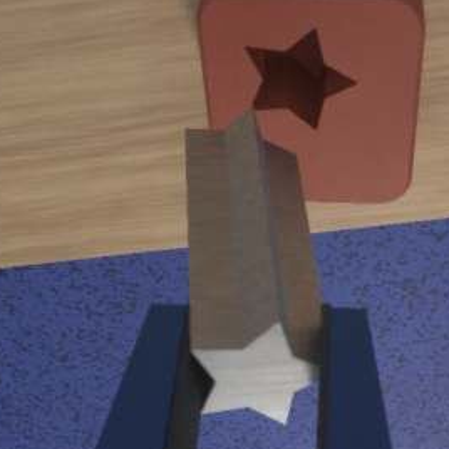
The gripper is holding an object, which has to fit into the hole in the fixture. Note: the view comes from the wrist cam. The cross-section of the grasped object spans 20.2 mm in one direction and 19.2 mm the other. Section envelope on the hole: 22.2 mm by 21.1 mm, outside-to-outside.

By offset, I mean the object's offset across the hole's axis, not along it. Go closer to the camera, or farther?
Closer.

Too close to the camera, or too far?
Too far.

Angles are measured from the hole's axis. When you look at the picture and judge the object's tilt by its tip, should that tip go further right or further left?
The tip should go further right.

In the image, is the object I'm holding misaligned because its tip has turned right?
No

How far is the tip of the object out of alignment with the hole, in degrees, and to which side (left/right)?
7 degrees, left

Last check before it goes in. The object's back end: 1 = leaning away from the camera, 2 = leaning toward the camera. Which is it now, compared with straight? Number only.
2

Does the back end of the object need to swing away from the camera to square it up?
Yes

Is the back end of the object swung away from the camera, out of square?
No

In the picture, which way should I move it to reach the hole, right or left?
right

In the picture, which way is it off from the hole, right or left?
left

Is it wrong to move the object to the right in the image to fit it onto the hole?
No
